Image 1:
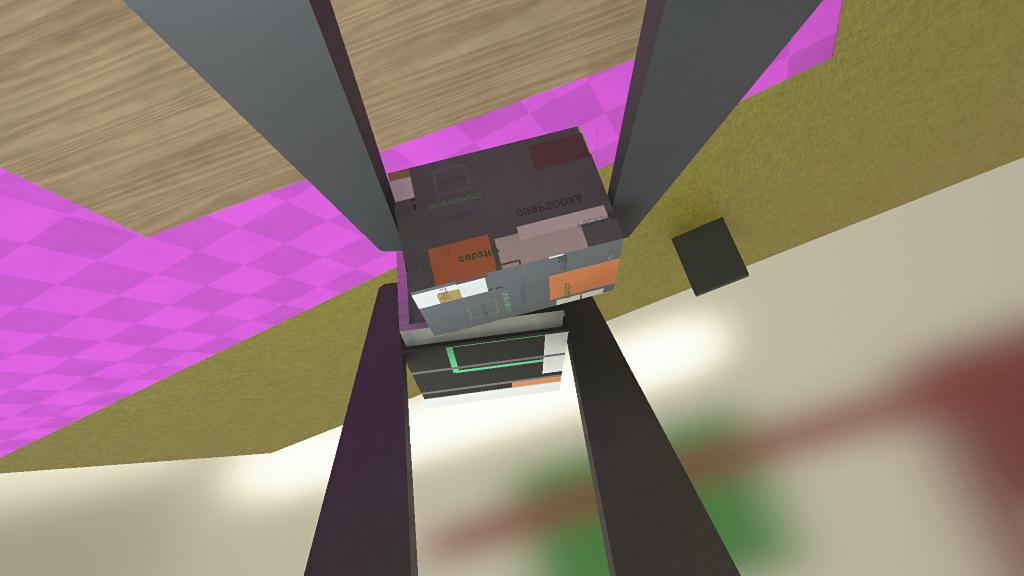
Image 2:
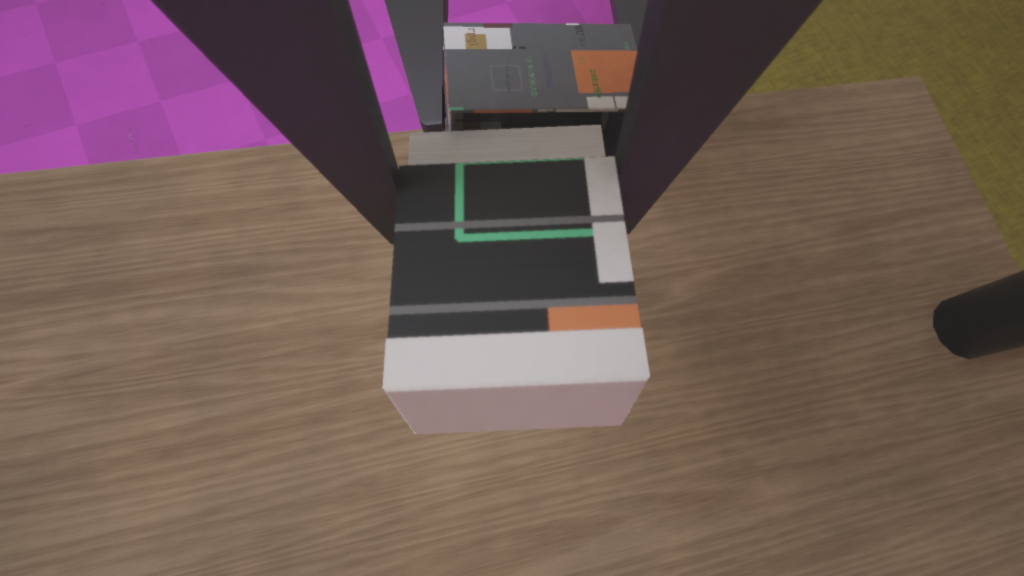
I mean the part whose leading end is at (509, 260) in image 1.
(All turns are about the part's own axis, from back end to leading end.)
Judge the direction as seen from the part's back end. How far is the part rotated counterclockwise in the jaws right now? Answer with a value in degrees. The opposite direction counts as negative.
11
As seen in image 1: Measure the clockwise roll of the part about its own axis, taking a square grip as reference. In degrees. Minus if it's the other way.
-11
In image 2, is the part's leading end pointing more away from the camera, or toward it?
Toward
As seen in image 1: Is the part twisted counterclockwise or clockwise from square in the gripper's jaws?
Counterclockwise
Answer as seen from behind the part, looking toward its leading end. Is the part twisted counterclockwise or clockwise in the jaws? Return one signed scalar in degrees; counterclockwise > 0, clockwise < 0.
11
